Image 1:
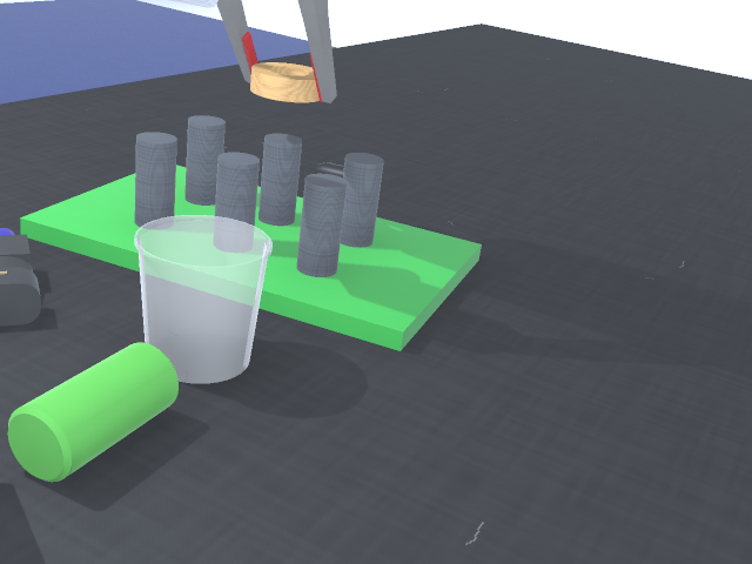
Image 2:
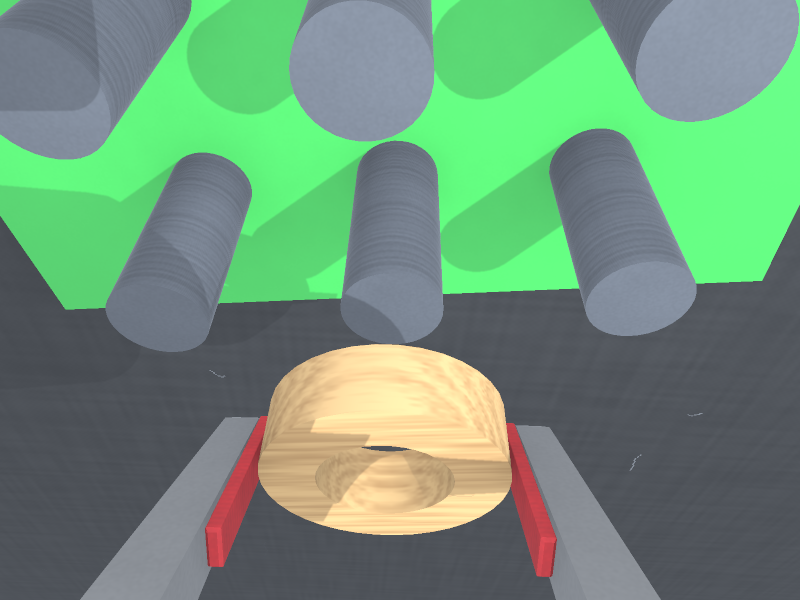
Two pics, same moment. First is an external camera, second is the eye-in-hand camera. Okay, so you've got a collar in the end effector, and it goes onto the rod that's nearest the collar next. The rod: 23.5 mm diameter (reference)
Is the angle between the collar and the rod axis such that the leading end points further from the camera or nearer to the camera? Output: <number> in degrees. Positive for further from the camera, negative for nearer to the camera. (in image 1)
0.0
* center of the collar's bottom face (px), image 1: [287, 93]
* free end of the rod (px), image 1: [283, 138]
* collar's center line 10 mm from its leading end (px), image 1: [288, 76]
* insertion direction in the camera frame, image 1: [-0.13, 0.90, 0.41]
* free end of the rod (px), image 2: [391, 310]
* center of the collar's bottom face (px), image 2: [387, 418]
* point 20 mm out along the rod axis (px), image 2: [388, 381]
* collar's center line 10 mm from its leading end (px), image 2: [385, 464]
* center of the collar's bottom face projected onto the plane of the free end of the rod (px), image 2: [391, 310]
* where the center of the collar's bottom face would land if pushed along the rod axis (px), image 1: [283, 138]
